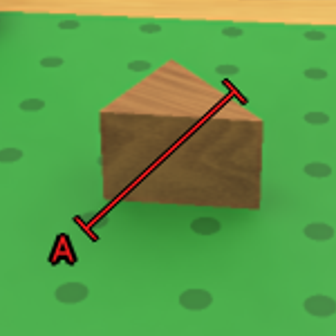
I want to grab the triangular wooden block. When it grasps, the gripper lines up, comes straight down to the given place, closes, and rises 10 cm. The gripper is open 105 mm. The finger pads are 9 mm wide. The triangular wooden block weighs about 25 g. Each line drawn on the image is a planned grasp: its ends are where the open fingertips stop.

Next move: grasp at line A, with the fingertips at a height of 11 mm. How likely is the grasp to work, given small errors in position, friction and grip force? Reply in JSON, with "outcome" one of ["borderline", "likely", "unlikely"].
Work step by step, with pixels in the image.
Open fingertips: [86, 228] and [234, 91]
Way in: clear.
The fingers overlap it by 25 mm from their tips.
Width at the pads: 37 mm
Once gripped, the pads press on it about 25° from head-on.
Weight: about 25 g
Center of mass: [177, 140], 5 mm horizontally from the middle of where it's gripped
The pads can hold that.
Answer: {"outcome": "likely"}
